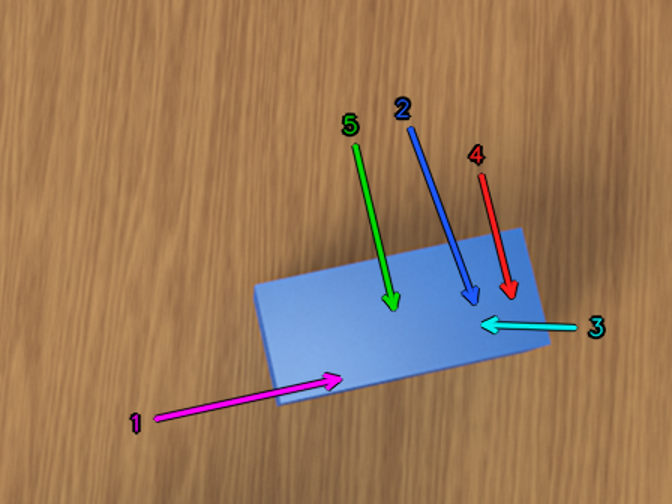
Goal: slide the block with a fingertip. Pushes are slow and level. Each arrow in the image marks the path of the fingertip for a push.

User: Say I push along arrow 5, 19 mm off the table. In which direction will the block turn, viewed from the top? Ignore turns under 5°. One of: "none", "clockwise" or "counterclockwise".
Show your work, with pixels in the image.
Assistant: The push goes from (355, 146) to (393, 307).
In the image, it goes mostly down.
The center of mass is at (395, 320).
The push's line passes through the center of mass.
Pushing down, through the center of mass, slides it with almost no turn.
Answer: none
